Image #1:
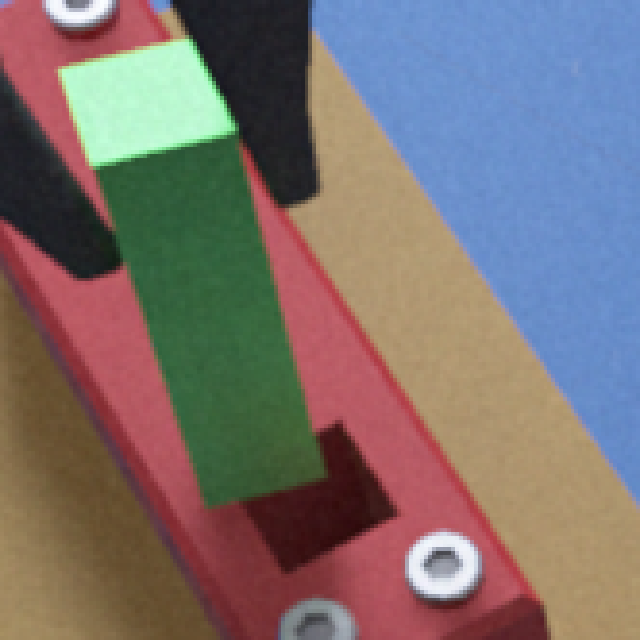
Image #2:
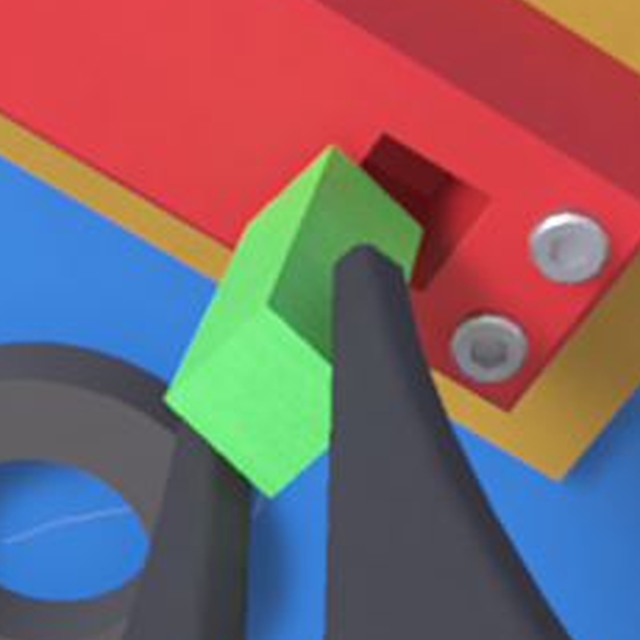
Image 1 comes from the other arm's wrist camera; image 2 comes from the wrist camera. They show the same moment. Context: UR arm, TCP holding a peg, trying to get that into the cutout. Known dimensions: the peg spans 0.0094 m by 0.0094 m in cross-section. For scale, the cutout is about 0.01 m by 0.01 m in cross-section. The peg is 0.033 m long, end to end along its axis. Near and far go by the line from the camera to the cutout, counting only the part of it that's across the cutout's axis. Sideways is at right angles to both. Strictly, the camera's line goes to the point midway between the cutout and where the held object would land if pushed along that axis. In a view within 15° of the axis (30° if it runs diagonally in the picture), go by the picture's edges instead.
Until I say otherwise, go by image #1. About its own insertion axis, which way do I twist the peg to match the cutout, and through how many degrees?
Counterclockwise, through 11 degrees.
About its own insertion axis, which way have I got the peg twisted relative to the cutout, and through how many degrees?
Clockwise, through 11 degrees.
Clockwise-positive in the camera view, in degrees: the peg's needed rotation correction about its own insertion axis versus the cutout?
-11°
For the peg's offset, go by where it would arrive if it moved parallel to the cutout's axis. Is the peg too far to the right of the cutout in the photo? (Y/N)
N
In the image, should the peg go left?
No
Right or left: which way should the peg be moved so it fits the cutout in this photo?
right
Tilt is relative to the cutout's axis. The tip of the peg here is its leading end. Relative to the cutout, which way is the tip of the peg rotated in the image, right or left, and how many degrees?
Left, 4 degrees
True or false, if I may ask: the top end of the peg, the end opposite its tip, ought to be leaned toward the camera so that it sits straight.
True
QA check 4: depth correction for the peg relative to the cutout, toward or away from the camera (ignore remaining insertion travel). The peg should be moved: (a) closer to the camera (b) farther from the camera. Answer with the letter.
a
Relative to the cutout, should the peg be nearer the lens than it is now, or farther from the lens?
Nearer
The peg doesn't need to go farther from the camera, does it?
No, it doesn't.
